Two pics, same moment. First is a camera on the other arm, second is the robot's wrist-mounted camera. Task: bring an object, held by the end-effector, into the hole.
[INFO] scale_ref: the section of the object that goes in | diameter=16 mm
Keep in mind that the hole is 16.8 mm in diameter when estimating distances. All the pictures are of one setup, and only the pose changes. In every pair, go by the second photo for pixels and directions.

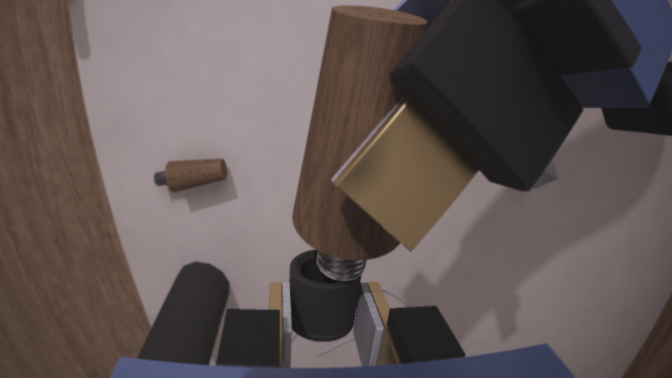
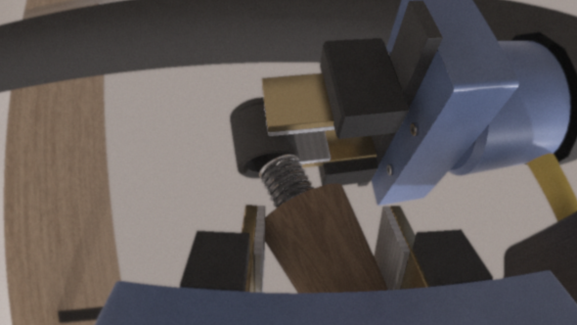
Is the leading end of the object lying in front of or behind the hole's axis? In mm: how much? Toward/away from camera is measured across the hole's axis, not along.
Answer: 4 mm in front

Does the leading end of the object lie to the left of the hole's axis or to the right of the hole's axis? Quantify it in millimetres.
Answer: 3 mm right

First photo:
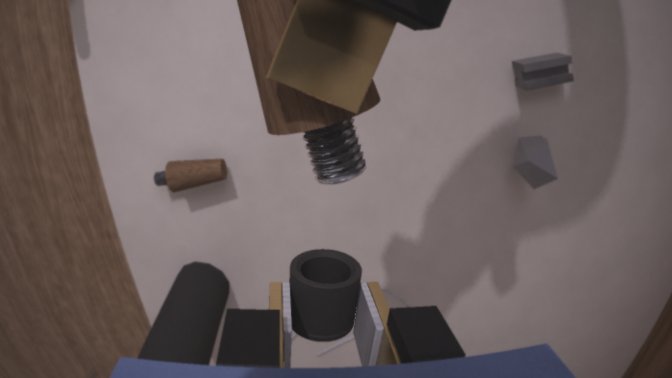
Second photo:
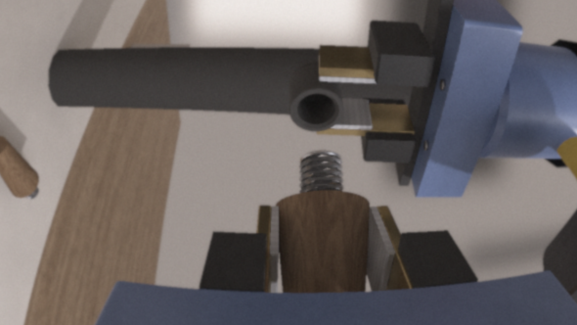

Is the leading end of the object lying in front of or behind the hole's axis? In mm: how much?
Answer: 2 mm in front

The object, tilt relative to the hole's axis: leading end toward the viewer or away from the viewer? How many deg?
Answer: 19° toward

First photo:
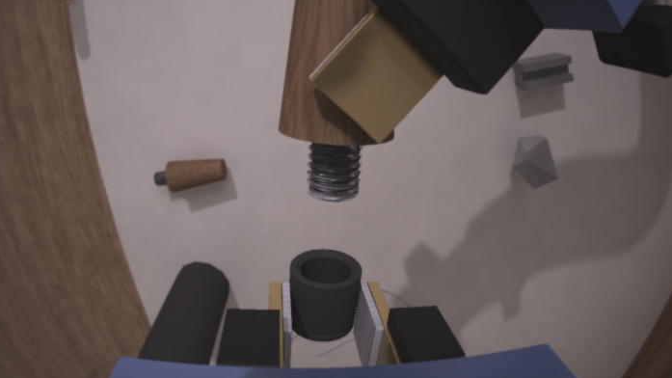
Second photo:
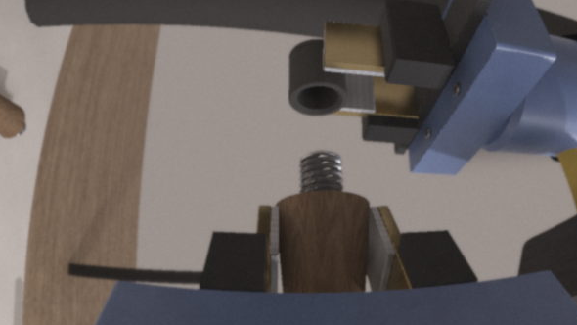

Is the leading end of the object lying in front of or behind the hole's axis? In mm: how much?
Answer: 0 mm

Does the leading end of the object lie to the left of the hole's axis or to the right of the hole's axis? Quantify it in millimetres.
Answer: 0 mm

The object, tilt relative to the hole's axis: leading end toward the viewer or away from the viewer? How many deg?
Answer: 0°
